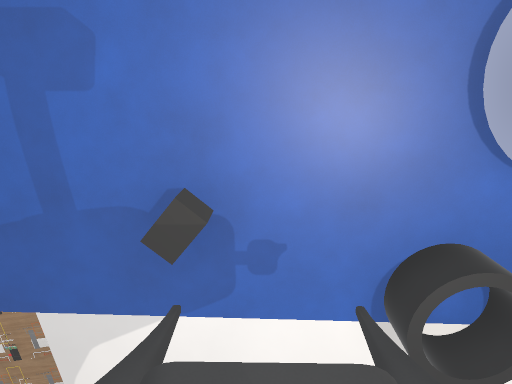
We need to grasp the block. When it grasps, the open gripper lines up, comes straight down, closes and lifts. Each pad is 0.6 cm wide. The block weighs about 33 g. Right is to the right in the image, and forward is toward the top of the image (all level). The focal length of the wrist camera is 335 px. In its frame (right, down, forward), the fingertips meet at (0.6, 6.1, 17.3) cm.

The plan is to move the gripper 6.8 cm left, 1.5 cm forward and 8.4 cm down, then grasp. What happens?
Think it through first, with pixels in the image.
Open fingertips: (118, 223) and (237, 223)
Their height above the table: 1.8 cm
Way in: clear.
The fingers overlap it by 1.2 cm from their tips.
Width at the pads: 4.1 cm
Once gripped, the pads press on it about 20° from head-on.
Weight: about 33 g
Center of mass: (178, 225), 0.3 cm horizontally from the middle of where it's gripped
The pads can hold that.
Answer: It's held firmly, and lifts cleanly.

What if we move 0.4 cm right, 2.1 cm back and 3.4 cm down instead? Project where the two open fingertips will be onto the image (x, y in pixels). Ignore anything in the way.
(202, 306) and (345, 307)

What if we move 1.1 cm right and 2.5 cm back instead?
(203, 348) and (372, 350)

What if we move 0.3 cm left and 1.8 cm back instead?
(178, 338) and (348, 340)
